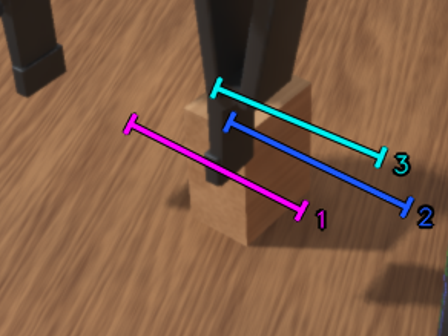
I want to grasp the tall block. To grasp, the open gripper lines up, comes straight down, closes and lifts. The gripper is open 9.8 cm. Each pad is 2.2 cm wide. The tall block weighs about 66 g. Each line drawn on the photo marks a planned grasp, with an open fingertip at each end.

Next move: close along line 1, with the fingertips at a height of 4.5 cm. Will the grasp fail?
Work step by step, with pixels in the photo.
Open fingertips: [130, 123] and [301, 210]
Way in: clear.
The fingers overlap it by 2.1 cm from their tips.
Width at the pads: 3.3 cm
Once gripped, the pads press on it head-on.
Weight: about 66 g
Center of mass: [250, 150], 2.3 cm horizontally from the middle of where it's gripped
The pads can hold that.
Answer: No
